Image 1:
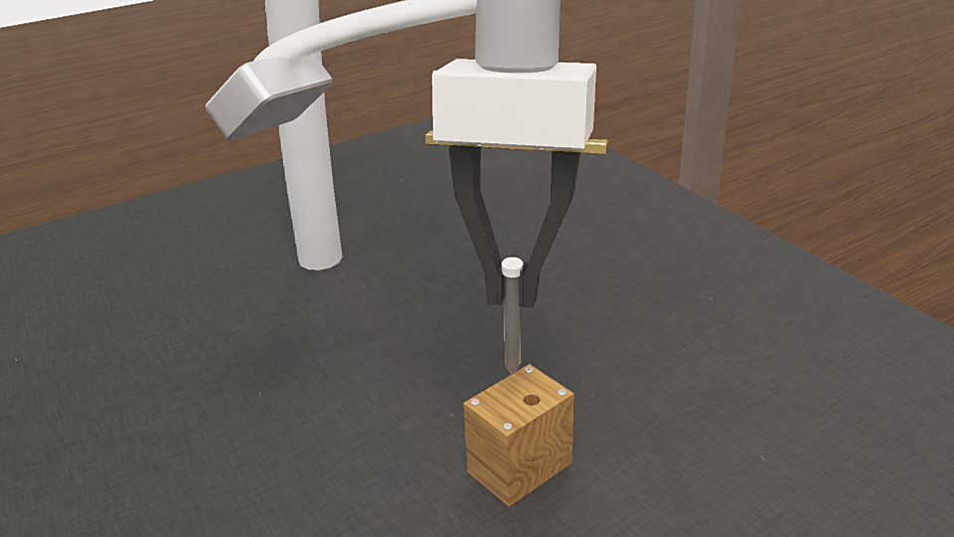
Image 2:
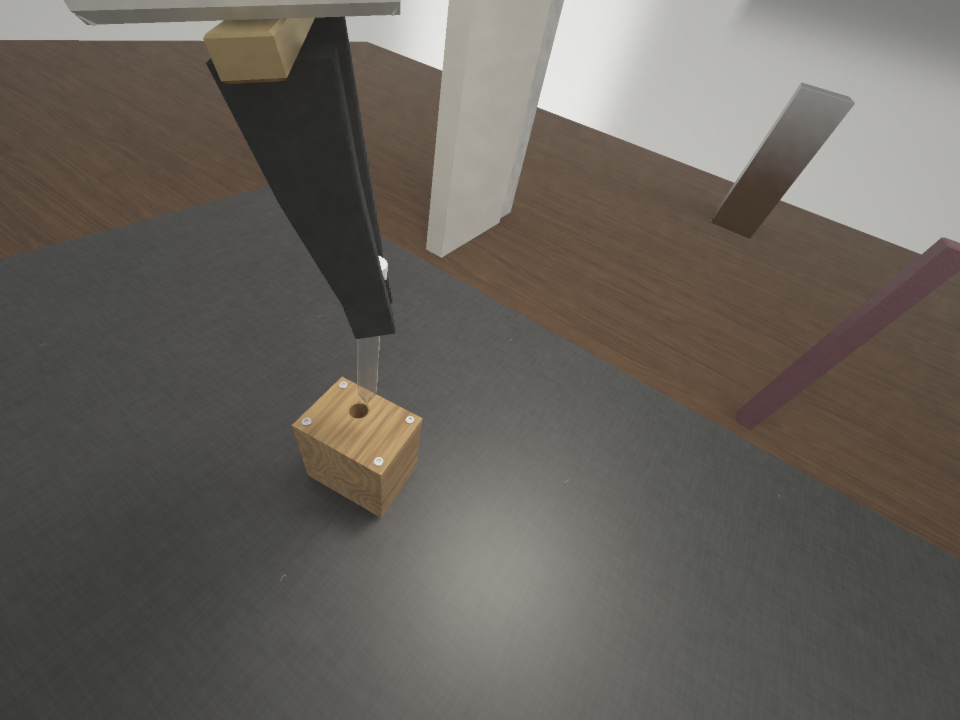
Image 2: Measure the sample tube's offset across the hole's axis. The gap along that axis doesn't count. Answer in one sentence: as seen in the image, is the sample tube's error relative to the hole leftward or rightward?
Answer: Its error is rightward.

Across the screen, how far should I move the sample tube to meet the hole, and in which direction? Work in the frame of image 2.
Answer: 5 mm to the left

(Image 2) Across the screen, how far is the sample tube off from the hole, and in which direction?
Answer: 5 mm to the right

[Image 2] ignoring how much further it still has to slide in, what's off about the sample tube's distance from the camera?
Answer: it's too close

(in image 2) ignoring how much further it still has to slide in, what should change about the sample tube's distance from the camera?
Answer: make it farther

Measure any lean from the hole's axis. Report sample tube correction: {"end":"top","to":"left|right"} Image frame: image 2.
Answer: {"end":"top","to":"left"}

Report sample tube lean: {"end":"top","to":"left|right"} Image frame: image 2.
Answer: {"end":"top","to":"right"}
